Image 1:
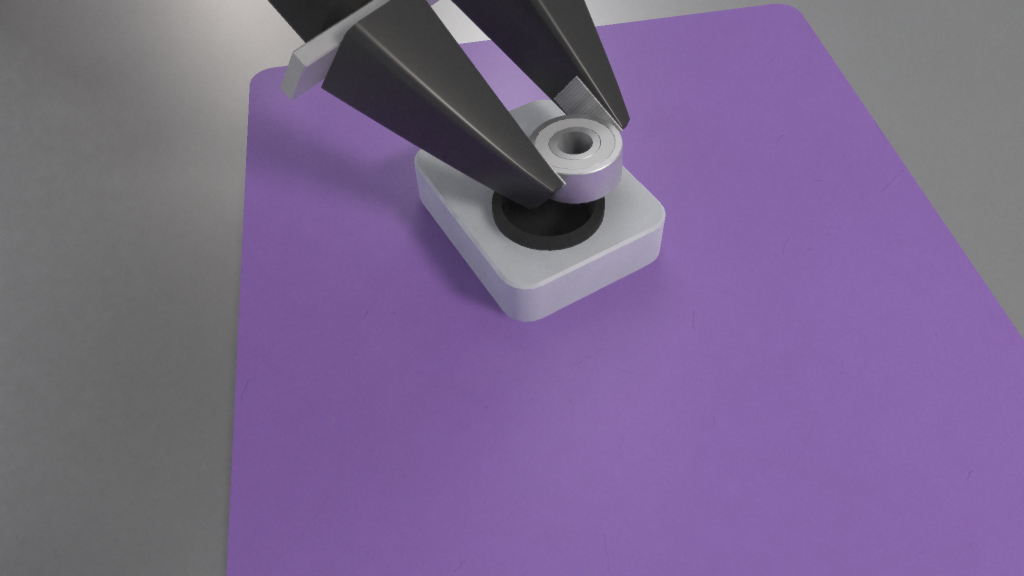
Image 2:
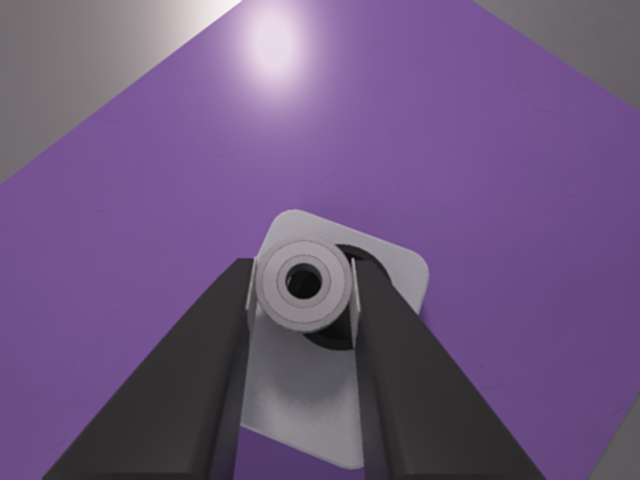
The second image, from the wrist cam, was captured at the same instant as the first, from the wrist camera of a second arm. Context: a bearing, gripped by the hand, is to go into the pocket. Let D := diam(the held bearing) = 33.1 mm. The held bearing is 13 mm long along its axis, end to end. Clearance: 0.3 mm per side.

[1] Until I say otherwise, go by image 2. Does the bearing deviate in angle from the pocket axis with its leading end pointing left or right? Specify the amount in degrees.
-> 0 degrees
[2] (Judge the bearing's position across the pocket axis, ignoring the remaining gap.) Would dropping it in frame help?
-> Yes
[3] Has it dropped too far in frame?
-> No
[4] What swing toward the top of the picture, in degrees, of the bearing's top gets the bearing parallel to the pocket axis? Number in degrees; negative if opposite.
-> 4
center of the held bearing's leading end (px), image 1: (575, 171)
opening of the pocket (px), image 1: (548, 201)
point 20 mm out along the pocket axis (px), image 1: (548, 159)
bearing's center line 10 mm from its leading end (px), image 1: (574, 150)
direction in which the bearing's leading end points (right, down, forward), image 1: [0.08, 0.66, 0.75]
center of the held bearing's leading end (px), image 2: (303, 287)
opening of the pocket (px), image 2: (341, 294)
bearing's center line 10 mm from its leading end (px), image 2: (303, 282)
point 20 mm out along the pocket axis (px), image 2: (346, 282)
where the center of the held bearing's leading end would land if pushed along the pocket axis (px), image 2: (303, 289)
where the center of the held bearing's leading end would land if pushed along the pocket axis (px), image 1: (575, 181)
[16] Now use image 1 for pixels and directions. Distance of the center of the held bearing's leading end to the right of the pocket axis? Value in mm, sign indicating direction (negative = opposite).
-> 10
